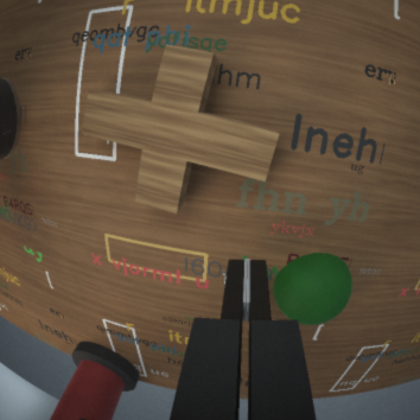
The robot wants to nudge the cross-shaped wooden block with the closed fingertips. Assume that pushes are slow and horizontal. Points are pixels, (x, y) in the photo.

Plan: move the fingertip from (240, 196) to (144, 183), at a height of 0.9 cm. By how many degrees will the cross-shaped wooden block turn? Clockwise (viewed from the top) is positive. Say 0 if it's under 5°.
35

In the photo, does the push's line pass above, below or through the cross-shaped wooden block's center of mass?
Below it

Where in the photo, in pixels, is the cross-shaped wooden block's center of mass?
(173, 129)

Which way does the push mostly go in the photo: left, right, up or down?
left
